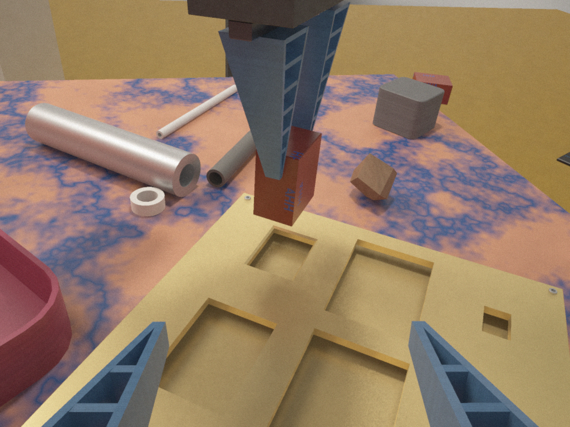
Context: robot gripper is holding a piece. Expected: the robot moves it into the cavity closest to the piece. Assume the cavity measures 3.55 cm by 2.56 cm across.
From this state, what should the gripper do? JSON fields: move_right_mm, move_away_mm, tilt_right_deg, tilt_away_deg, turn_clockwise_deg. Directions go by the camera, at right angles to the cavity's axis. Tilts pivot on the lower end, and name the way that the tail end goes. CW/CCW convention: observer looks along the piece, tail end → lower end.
{"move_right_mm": 1.1, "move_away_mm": -1.3, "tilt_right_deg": 0, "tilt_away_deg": 0, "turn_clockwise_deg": 0}

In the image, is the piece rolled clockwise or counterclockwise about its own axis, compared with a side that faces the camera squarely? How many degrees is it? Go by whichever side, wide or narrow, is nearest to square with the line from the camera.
20° clockwise
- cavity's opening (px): (282, 251)
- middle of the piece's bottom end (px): (284, 205)
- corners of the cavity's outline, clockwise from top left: (274, 226), (315, 239), (291, 279), (246, 263)
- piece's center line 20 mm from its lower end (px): (287, 171)
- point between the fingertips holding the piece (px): (287, 161)
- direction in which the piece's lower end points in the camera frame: [-0.07, 0.81, 0.58]
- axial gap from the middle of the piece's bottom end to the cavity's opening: 29.3 mm
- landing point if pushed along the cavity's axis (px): (280, 249)
